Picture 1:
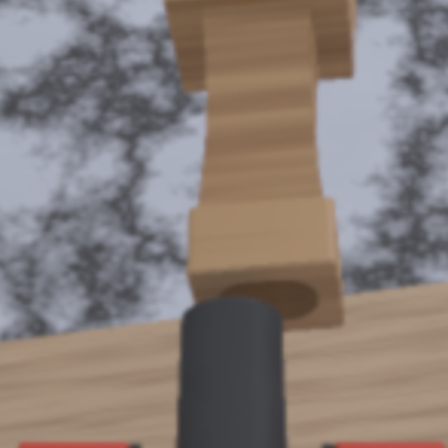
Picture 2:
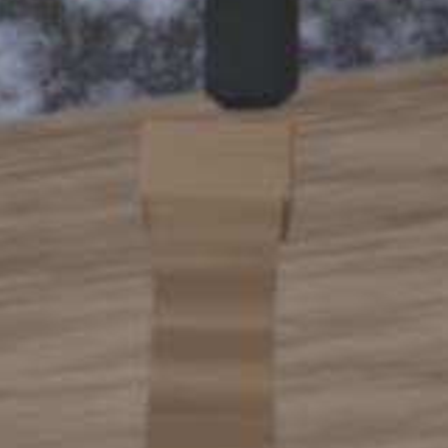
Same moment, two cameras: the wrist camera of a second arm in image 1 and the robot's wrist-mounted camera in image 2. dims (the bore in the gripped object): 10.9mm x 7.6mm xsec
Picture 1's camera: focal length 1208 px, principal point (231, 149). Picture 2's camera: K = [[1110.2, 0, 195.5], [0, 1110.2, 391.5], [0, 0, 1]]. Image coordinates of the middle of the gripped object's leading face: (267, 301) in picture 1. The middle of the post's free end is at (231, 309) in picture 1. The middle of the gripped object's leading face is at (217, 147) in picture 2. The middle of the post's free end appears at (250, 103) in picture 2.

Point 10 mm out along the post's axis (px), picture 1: (231, 237)
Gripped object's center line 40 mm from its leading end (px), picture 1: (261, 41)
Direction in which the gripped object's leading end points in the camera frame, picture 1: [0.00, 0.75, -0.66]
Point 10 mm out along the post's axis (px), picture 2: (249, 194)
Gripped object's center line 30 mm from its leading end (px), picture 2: (211, 414)
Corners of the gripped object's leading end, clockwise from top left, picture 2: (142, 117), (294, 121), (285, 174), (148, 171)
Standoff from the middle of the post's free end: 0.4 cm
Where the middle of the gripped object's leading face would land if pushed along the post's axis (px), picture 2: (218, 116)
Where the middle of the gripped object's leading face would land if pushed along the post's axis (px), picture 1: (268, 328)
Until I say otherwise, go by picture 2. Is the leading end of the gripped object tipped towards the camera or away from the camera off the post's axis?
Away
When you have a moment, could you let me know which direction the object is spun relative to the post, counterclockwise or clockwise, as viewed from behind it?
Clockwise
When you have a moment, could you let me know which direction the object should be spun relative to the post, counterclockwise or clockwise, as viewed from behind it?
Counterclockwise
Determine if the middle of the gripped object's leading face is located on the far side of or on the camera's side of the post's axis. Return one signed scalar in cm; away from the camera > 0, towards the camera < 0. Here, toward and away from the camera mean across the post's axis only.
+0.3
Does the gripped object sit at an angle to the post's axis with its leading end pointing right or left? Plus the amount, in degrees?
Right, 1 degree
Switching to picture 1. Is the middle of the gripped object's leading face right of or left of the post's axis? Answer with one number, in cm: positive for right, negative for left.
+0.4
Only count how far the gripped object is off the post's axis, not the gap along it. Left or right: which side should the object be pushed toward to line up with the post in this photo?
left
